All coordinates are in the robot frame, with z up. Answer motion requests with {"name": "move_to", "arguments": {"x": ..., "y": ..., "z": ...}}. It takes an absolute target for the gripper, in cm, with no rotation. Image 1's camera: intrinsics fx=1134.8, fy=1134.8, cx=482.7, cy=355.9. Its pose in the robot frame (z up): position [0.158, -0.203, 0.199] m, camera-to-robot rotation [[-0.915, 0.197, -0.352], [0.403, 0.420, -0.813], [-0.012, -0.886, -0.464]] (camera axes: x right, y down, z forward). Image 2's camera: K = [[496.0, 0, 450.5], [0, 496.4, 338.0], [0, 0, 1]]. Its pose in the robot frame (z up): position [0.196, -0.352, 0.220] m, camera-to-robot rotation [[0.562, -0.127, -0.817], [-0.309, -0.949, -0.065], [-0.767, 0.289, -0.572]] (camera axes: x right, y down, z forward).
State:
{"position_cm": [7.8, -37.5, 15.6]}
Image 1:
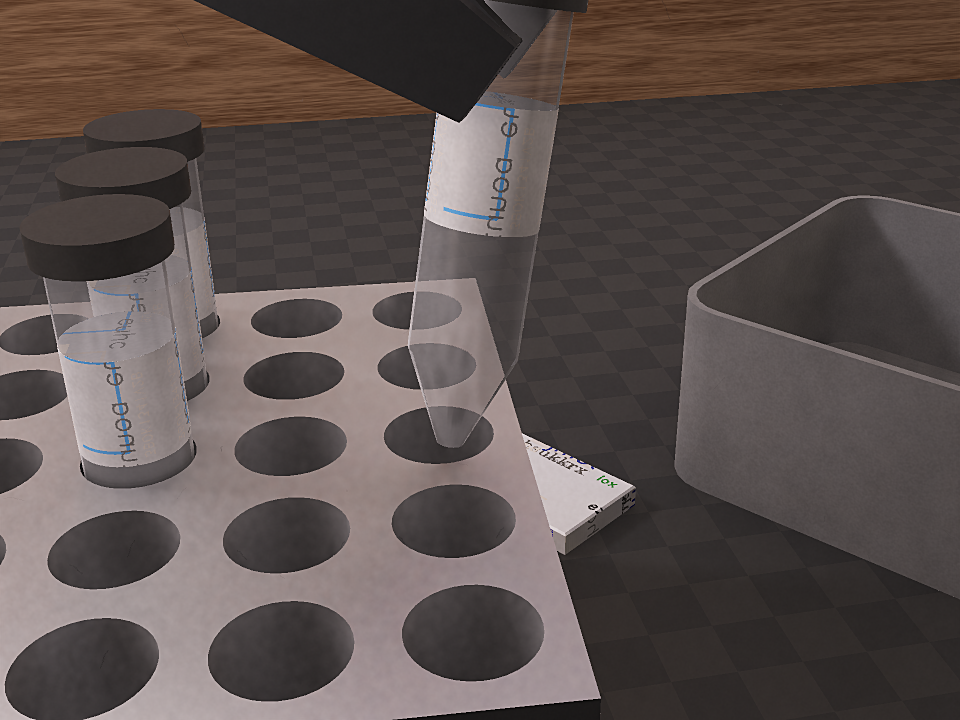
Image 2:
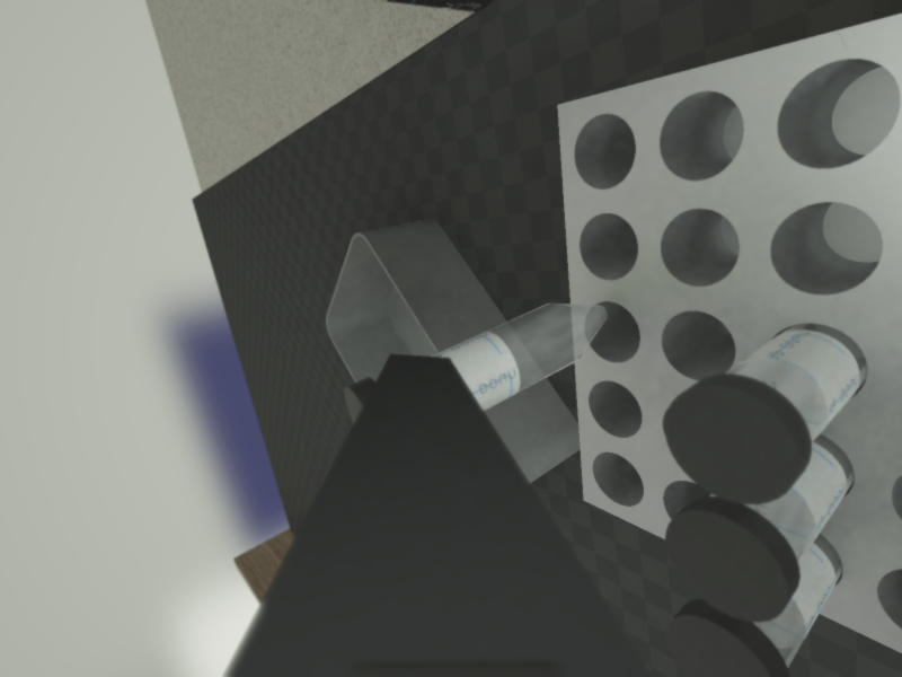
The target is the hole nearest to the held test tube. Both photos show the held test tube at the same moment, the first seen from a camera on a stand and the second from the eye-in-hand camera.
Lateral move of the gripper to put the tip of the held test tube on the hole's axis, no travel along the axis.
{"name": "move_to", "arguments": {"x": 7.7, "y": -38.2, "z": 15.6}}
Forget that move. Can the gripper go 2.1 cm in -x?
{"name": "move_to", "arguments": {"x": 5.7, "y": -37.5, "z": 15.6}}
